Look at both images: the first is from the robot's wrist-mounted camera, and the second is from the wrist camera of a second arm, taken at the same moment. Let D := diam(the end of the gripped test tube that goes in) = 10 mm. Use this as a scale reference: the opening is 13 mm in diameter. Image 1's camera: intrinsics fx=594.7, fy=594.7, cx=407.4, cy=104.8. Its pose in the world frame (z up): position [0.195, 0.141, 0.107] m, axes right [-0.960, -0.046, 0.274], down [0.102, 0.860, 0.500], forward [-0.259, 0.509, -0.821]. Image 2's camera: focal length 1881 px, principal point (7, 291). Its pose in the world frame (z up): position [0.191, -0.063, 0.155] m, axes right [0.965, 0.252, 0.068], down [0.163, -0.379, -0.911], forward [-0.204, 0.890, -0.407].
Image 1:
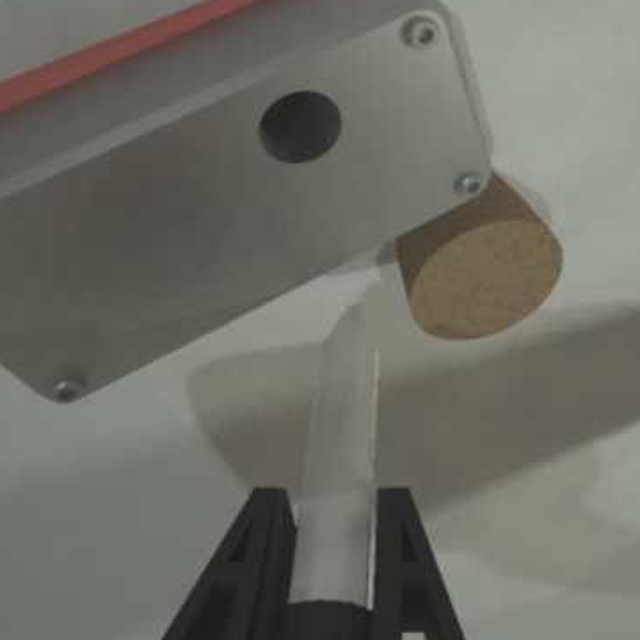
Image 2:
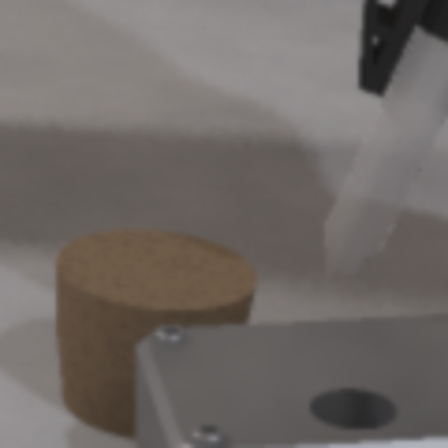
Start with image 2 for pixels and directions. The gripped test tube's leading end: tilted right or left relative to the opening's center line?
Left
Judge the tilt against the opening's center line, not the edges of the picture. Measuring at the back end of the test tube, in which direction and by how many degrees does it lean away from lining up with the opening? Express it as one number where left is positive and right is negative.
-20.6°
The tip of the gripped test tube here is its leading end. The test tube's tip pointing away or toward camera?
toward
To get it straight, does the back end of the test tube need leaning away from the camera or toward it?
Toward the camera
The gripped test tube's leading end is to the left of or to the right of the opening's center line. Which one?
Left
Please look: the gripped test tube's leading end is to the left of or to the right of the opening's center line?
Left
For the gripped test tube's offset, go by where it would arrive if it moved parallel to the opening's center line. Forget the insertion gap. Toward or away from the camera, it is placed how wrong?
Too far away from the camera
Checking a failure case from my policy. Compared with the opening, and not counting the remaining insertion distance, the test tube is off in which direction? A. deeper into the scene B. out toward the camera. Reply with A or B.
A
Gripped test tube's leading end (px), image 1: (353, 308)
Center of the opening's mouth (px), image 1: (301, 128)
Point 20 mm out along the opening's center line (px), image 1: (333, 206)
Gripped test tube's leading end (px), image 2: (333, 280)
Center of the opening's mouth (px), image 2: (353, 409)
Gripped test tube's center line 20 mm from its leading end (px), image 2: (383, 174)
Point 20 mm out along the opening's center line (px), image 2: (361, 286)
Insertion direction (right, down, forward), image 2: [0.02, 0.91, 0.42]
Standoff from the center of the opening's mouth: 3.3 mm
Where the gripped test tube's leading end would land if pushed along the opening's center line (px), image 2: (331, 298)
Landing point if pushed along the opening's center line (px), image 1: (348, 295)
